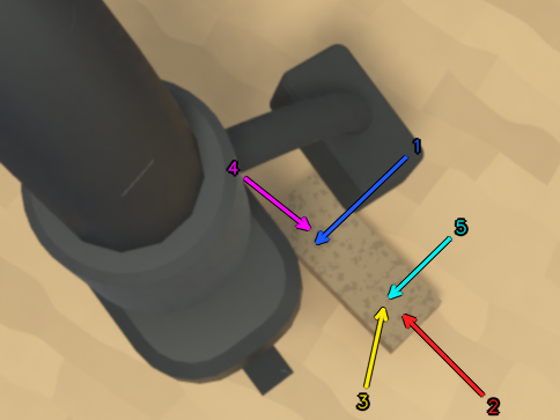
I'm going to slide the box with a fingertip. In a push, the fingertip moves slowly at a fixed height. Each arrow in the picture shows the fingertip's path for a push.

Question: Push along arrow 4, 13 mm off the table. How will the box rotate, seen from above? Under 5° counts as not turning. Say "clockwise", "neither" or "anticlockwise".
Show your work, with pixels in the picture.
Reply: The push goes from (245, 178) to (308, 228).
In the picture, it goes mostly right.
The center of mass is at (351, 263).
The push's line passes through the center of mass.
Pushing right, through the center of mass, slides it with almost no turn.
Answer: neither
